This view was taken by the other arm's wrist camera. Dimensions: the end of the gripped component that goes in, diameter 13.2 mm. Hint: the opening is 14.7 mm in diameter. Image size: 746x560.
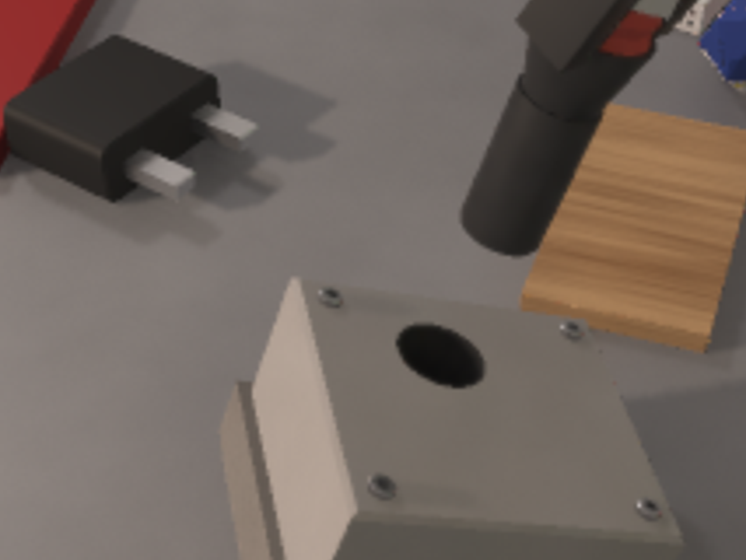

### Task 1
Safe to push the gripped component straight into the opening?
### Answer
Yes. It's lined up and straight, so guide it straight in.
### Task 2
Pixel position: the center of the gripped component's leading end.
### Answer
(499, 230)
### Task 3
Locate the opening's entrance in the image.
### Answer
(441, 355)
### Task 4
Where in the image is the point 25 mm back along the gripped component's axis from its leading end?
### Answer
(565, 87)
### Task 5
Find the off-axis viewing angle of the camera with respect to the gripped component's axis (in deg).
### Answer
60°
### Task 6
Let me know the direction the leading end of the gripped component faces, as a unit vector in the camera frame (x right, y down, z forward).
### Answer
[-0.34, 0.68, 0.66]
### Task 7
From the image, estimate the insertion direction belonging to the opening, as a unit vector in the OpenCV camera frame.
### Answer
[-0.34, 0.68, 0.66]
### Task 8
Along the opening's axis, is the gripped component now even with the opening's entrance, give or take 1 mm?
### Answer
no
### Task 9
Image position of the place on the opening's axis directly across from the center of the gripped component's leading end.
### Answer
(499, 230)
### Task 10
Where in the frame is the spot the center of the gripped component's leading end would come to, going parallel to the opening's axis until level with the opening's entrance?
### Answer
(441, 355)
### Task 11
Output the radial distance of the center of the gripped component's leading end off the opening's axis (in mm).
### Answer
0 mm
